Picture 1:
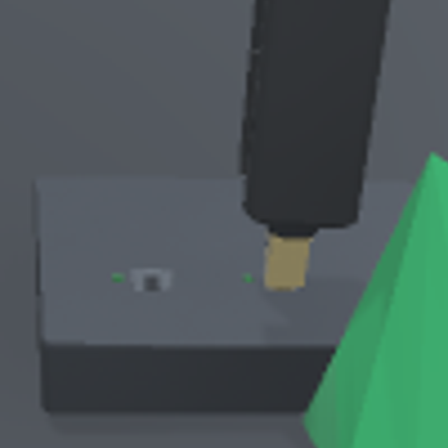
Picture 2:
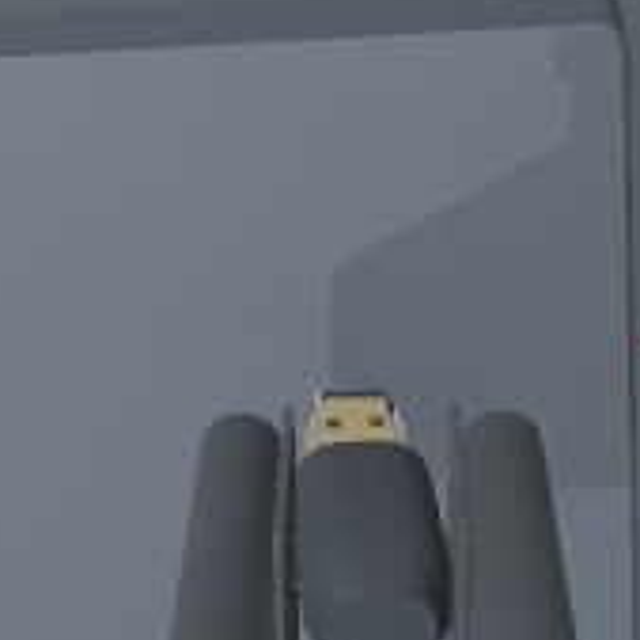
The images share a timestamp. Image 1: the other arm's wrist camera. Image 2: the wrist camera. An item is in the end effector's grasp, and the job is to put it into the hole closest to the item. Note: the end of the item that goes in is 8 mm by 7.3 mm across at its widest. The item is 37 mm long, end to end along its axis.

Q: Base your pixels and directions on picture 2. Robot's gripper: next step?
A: Swing the item's back end 6° to the left and 3° away from the viewer, pivoting on its tip. Roll it 3° anticlockwise, as seen from its back end. Then slide it straight in.
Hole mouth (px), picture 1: [283, 280]
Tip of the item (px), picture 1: [283, 277]
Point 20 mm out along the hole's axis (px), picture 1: [291, 183]
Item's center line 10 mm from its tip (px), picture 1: [289, 232]
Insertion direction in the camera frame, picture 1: [-0.08, 0.77, 0.63]
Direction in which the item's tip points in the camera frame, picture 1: [-0.13, 0.69, 0.71]
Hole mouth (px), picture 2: [353, 433]
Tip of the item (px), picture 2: [351, 437]
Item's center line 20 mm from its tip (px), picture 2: [368, 537]
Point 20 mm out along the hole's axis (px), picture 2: [340, 541]
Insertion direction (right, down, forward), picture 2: [0.05, -0.47, 0.88]
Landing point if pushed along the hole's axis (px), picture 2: [351, 434]
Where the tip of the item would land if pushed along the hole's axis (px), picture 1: [283, 280]

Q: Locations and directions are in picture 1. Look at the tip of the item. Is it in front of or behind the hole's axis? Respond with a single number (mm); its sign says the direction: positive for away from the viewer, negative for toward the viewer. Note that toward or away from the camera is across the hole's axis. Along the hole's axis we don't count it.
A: 0.2

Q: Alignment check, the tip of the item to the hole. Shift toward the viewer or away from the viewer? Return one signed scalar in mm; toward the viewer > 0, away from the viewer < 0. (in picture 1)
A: 0.2
